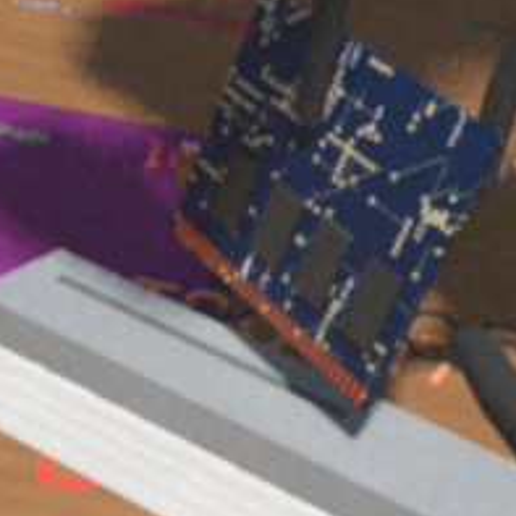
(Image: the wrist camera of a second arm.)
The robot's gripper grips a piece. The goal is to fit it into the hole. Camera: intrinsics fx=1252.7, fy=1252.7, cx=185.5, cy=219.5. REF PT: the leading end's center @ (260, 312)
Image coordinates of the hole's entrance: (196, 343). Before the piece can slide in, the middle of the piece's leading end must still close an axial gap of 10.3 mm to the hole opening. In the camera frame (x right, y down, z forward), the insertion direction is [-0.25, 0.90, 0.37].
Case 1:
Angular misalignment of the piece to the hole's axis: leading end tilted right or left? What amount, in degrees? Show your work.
Leading end at (260, 312)
50 mm back along its center line: (361, 81)
If it were straight, that would be at (333, 72)
The difference has a component of 28.8 px right
At about 5.54 px/mm, that's 28.8 / 5.54 = 5.2 mm
Its rear end leans asin(5.2 / 50) = 6° that way, so its leading end points left
Answer: Left, 6°

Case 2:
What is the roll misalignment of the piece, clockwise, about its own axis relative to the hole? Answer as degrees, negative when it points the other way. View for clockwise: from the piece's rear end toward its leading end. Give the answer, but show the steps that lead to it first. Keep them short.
Across its leading end, its midline runs from (174, 231) to (361, 408)
Matched to the hole, that would run from (130, 237) to (400, 393)
So it's rolled about 27° clockwise
Answer: +27

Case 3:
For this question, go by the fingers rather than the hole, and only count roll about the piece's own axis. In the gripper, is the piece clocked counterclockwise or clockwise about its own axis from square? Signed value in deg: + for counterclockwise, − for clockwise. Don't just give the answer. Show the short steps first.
Across its leading end, its midline runs from (174, 231) to (361, 408)
Square in the fingers, that would run from (155, 232) to (380, 404)
So it's rolled about 10° clockwise
Answer: -10

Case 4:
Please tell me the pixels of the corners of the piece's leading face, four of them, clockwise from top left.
(171, 231), (177, 231), (364, 408), (358, 408)

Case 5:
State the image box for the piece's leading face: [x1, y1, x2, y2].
[171, 231, 364, 408]

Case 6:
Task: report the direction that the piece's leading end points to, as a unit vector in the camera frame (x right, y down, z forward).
[-0.34, 0.86, 0.37]

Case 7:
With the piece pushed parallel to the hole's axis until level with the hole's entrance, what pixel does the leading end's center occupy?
(246, 357)

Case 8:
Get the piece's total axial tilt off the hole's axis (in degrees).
6°

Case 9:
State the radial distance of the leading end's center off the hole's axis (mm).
10.4 mm
